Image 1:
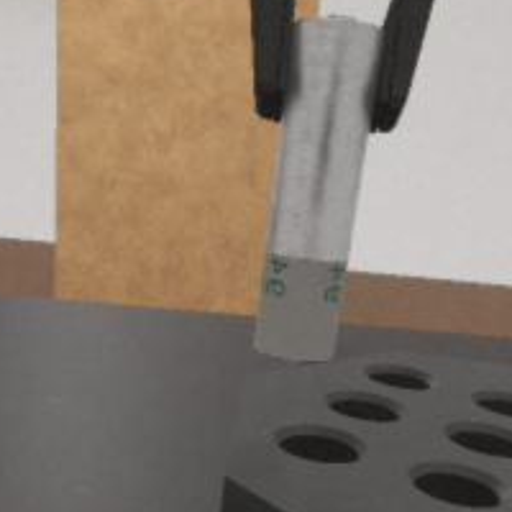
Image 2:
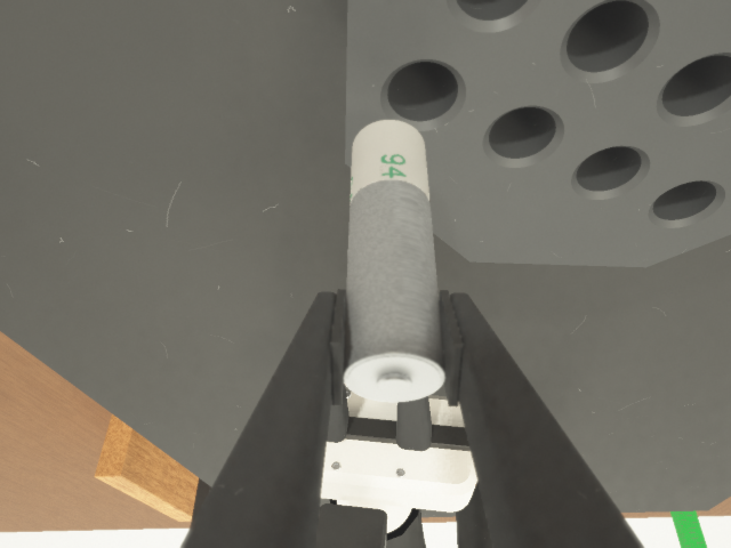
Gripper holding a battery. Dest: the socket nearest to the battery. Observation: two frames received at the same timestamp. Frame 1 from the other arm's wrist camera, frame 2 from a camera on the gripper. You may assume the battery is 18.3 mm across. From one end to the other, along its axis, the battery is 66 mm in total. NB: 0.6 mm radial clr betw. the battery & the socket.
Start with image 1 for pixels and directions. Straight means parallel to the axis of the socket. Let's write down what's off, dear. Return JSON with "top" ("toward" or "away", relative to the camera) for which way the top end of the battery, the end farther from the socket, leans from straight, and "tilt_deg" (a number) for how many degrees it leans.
{"top": "away", "tilt_deg": 4}
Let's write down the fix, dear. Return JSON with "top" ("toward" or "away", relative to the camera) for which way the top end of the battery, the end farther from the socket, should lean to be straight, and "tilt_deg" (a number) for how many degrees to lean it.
{"top": "toward", "tilt_deg": 4}
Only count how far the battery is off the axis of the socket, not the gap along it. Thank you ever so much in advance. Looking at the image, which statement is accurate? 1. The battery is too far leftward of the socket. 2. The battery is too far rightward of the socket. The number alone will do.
1
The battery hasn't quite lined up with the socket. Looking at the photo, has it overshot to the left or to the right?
It has overshot to the left.
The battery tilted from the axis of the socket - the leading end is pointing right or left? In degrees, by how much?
right, 1°
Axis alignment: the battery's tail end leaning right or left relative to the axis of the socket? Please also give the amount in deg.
left, 1°
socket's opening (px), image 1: (320, 443)
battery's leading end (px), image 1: (293, 352)
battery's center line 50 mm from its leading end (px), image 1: (327, 110)
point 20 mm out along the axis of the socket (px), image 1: (334, 363)
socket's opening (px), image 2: (423, 97)
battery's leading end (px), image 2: (388, 149)
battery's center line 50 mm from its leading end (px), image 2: (392, 311)
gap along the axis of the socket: 21.2 mm
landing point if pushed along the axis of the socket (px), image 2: (387, 96)
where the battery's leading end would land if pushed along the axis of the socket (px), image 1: (280, 437)
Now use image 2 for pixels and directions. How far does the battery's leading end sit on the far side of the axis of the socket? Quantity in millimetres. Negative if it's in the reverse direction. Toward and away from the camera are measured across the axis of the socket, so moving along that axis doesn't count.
-1.3
